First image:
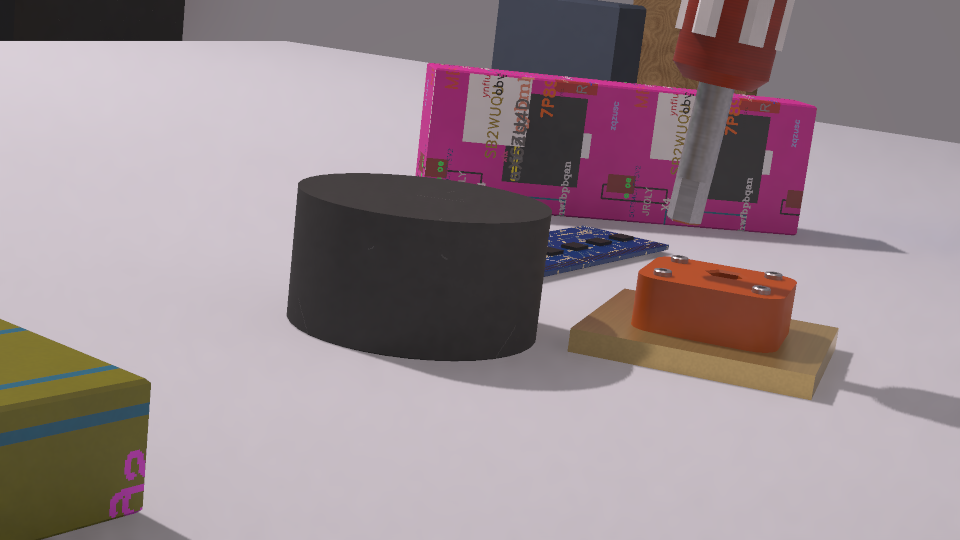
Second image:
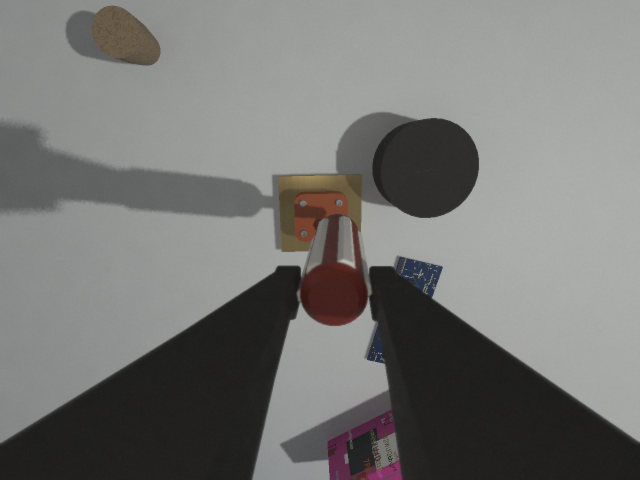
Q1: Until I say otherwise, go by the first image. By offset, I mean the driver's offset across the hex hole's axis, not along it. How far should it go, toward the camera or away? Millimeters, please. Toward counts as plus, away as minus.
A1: -4 mm
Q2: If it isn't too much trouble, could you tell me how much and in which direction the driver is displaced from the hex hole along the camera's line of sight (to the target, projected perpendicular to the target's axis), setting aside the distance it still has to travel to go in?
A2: 4 mm toward the camera
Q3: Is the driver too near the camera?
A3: Yes
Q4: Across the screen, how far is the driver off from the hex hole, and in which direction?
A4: 11 mm to the left
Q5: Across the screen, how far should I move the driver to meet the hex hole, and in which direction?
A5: 11 mm to the right
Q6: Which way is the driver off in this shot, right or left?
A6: It's off to the left.
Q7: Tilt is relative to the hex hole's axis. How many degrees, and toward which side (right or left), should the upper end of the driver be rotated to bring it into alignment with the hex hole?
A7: 5° to the left
